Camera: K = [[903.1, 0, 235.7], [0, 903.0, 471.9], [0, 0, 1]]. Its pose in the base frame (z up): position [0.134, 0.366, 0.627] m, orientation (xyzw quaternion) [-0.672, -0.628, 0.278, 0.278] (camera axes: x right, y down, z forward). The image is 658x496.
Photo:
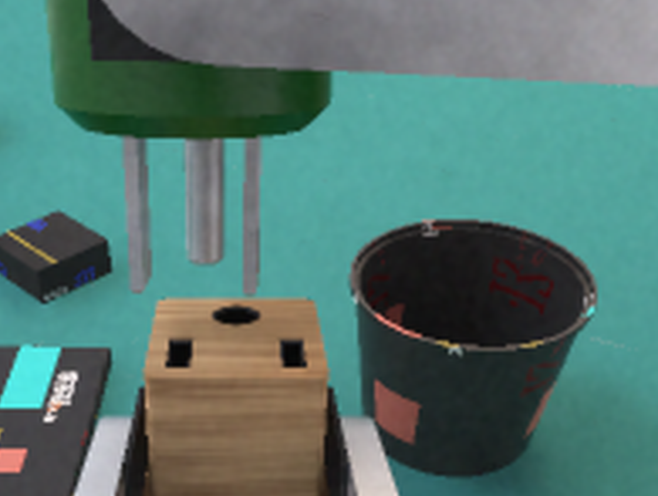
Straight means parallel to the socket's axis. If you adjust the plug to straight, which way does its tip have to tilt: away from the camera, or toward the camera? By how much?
Away from the camera, 4 degrees

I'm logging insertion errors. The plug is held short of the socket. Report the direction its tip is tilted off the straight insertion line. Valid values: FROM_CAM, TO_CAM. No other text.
TO_CAM

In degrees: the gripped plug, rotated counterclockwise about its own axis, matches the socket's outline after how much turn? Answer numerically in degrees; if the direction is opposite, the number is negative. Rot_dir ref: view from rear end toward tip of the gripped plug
4

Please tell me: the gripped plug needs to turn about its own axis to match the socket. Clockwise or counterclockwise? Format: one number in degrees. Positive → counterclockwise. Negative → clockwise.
4

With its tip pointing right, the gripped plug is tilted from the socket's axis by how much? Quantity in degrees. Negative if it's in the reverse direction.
0

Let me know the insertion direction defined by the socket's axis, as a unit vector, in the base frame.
[0.19, -0.04, -0.98]

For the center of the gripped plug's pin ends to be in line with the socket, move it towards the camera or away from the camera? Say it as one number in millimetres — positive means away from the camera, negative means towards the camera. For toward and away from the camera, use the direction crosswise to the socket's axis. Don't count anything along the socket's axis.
-6.7

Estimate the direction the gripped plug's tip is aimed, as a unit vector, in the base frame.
[0.26, -0.04, -0.96]

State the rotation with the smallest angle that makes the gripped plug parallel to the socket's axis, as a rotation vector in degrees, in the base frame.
[0, 4, 0]

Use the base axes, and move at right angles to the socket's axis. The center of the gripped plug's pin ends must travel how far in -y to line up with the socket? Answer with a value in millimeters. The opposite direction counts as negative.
-3.9

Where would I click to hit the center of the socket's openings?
(236, 334)

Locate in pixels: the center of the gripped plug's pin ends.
(200, 274)

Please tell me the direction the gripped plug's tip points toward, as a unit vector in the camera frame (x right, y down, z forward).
[0.00, 0.88, 0.48]

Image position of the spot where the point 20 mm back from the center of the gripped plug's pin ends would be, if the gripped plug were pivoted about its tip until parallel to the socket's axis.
(196, 97)

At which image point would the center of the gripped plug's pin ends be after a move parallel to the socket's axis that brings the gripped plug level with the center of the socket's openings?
(201, 312)
